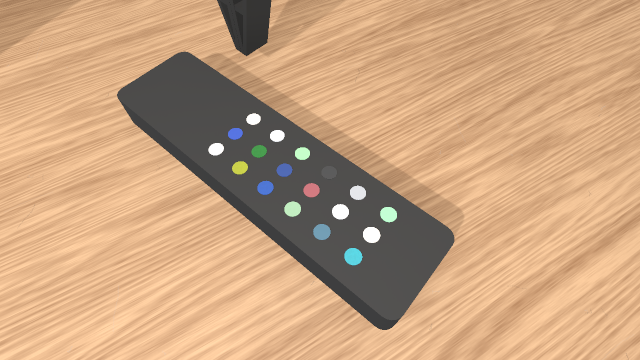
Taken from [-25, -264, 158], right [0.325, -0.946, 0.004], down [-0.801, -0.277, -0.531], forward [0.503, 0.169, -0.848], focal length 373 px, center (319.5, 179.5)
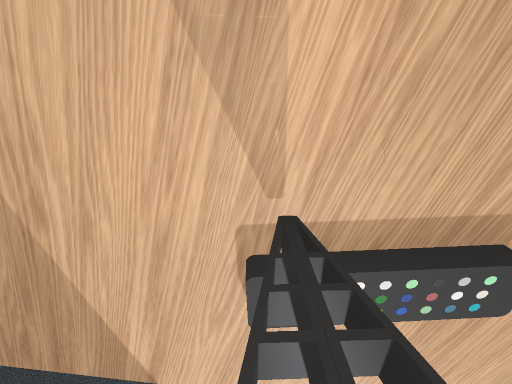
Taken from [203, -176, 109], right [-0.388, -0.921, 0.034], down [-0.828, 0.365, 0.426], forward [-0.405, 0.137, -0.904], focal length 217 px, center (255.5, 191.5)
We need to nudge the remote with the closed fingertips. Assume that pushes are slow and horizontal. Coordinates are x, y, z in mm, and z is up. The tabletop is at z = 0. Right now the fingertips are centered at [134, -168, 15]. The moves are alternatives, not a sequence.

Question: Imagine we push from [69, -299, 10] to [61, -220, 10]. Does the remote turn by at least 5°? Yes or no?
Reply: Yes

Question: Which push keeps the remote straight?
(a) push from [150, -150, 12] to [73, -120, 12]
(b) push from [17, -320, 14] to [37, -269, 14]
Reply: (b)

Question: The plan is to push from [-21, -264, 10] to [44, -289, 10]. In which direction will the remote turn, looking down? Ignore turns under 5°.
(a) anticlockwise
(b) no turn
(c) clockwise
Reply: a

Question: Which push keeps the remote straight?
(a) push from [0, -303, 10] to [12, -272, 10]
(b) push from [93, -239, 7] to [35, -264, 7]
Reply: (a)
